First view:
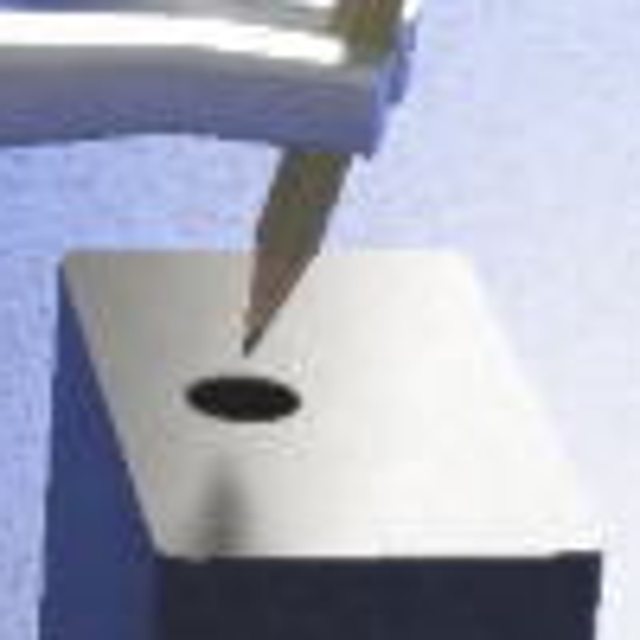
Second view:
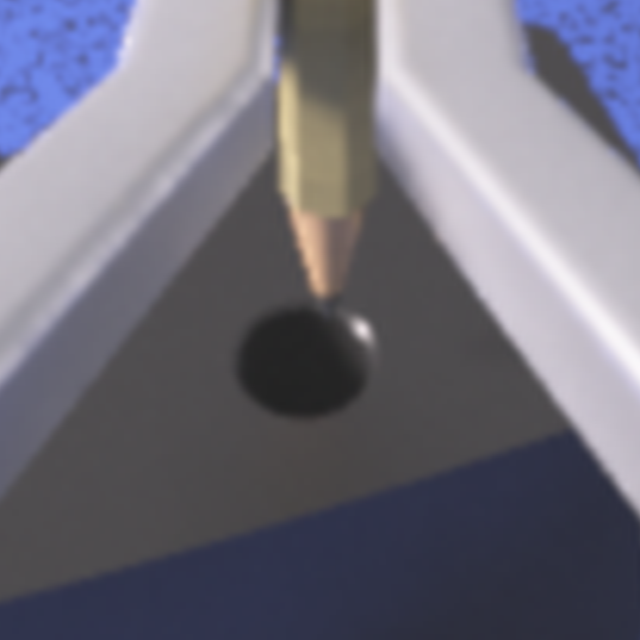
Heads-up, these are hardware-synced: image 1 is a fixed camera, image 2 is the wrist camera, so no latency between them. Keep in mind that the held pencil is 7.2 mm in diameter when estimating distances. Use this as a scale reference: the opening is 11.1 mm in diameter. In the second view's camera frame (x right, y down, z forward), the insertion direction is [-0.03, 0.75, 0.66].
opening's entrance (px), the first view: [243, 398]
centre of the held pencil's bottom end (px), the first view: [246, 355]
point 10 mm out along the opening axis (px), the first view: [249, 308]
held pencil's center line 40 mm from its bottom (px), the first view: [370, 4]
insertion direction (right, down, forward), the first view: [-0.11, 0.92, 0.38]
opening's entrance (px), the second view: [305, 359]
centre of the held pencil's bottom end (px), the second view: [328, 316]
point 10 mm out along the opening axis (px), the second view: [305, 288]
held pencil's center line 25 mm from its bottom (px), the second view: [327, 55]
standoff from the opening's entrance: 5.7 mm
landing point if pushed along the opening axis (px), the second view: [327, 356]
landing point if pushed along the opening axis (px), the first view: [243, 406]
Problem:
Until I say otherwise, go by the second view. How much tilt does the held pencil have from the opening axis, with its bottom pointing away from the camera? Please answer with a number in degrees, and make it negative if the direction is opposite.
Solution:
-14
